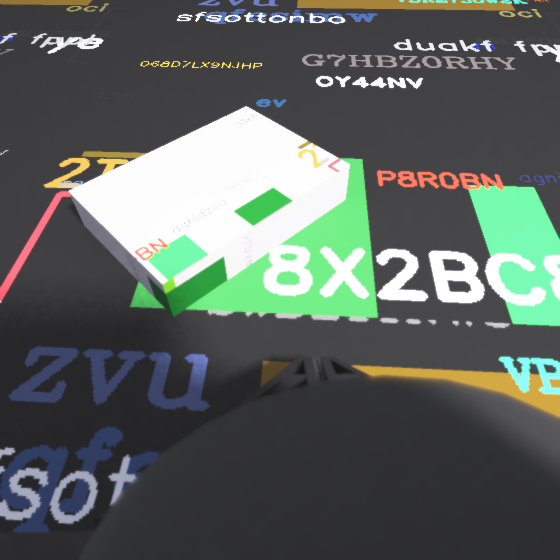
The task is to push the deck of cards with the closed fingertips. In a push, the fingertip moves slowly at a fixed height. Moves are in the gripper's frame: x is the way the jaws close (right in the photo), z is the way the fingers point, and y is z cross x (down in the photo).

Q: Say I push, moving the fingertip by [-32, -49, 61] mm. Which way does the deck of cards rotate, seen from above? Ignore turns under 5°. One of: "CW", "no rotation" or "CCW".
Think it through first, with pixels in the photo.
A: The push goes from [315, 377] to [223, 200].
In the photo, it goes mostly up.
The center of mass is at [215, 195]. Projected to the push's height, it's at [214, 189].
The push's line passes through the center of mass.
Pushing up, through the center of mass, slides it with almost no turn.
Answer: no rotation

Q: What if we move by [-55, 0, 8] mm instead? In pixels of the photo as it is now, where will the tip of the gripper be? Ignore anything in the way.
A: [132, 369]

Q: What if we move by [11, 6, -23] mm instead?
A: [369, 437]
